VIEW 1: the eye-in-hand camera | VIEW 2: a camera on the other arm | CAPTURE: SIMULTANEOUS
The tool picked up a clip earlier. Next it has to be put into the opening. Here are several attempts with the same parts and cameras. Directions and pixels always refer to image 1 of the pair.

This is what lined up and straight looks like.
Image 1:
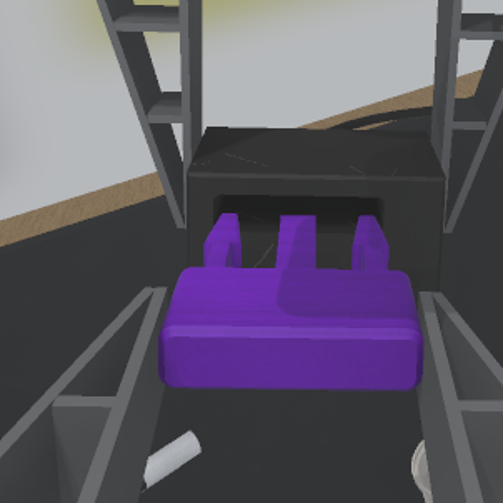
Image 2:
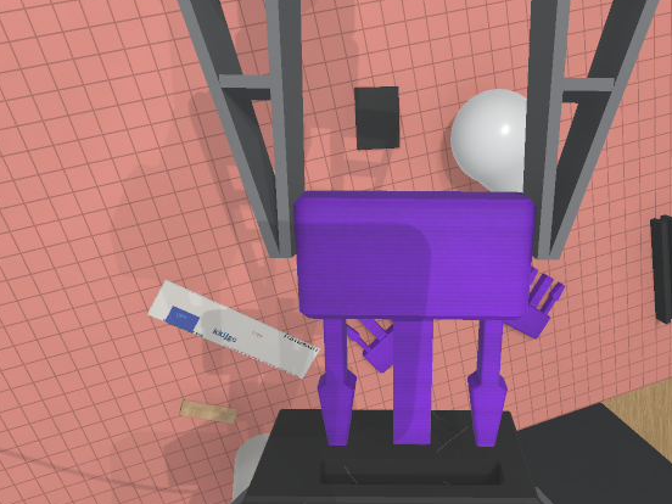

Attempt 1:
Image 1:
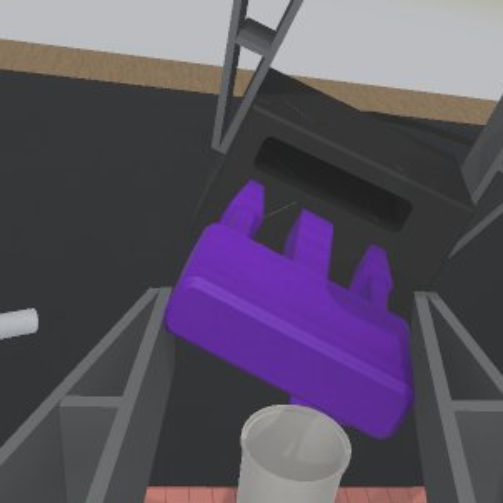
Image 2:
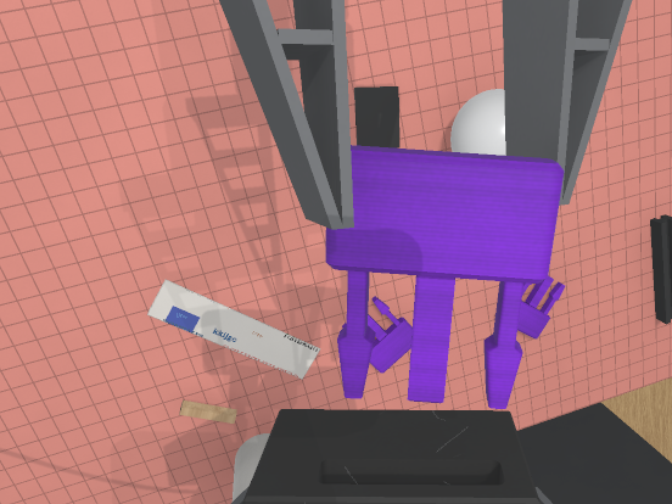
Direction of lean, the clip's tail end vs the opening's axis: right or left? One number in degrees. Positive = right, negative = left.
-3

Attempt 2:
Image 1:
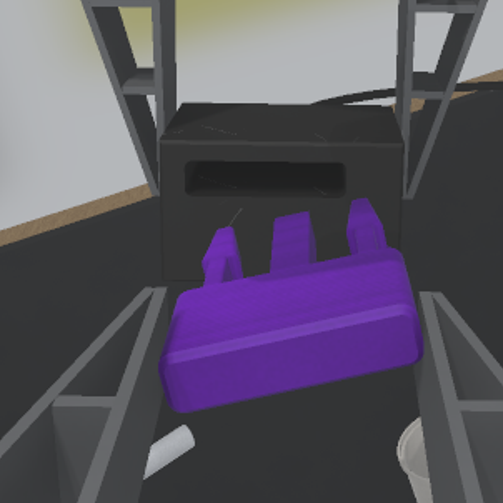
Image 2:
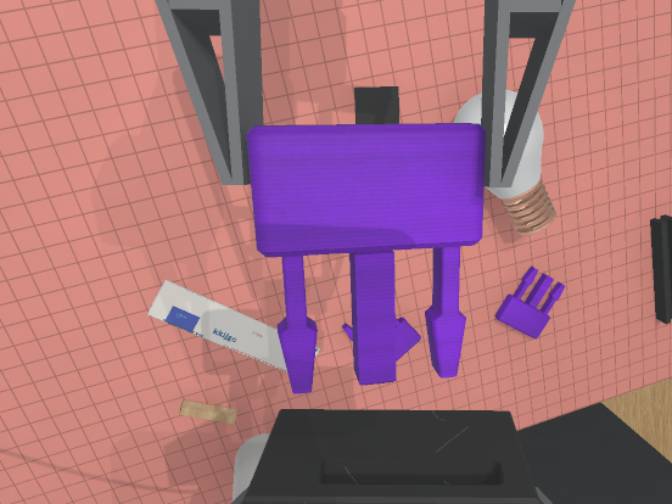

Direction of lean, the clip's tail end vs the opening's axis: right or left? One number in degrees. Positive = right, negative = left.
1
